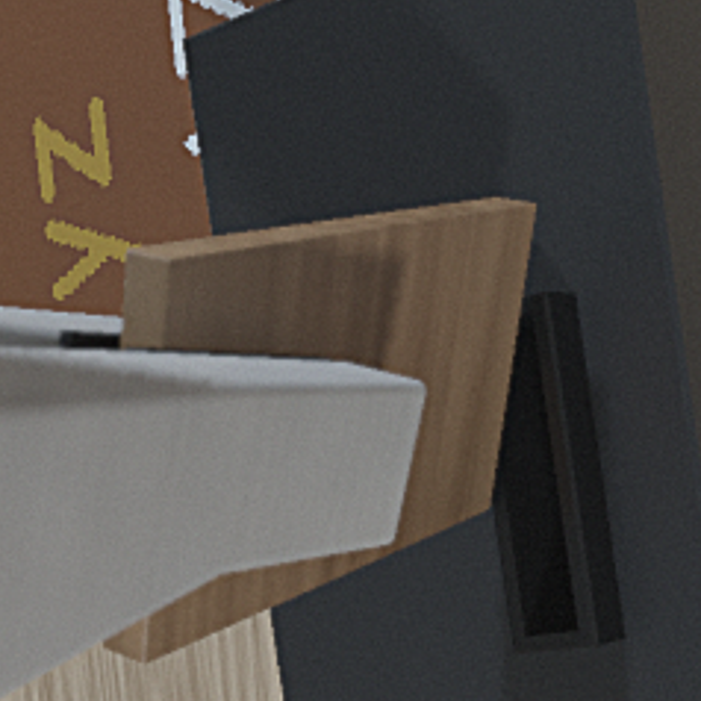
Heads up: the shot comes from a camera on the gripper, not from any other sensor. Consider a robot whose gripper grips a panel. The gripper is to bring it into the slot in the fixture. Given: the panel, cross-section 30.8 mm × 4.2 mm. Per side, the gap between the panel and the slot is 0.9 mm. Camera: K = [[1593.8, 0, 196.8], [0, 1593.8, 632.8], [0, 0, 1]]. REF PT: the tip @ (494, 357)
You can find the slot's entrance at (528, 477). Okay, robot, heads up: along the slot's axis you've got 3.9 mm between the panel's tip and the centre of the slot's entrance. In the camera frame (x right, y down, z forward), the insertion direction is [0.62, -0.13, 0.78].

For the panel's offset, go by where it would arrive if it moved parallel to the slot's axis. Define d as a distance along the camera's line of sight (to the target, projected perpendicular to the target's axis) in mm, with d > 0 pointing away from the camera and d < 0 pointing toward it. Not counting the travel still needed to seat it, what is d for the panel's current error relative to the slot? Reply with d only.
2
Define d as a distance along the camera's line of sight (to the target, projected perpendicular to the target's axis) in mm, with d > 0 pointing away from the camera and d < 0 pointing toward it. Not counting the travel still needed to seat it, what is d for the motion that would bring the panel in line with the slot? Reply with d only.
-2
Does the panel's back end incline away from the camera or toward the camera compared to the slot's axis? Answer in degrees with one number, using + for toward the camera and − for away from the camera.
0
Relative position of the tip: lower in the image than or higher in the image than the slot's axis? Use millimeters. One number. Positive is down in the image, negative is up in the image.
-12
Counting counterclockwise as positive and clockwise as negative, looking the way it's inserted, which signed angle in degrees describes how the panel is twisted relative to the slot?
-23°
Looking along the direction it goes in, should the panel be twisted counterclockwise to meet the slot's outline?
Yes.
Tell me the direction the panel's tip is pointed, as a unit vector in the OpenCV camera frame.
[0.60, -0.27, 0.75]
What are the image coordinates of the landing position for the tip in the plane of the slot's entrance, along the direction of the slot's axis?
(512, 358)
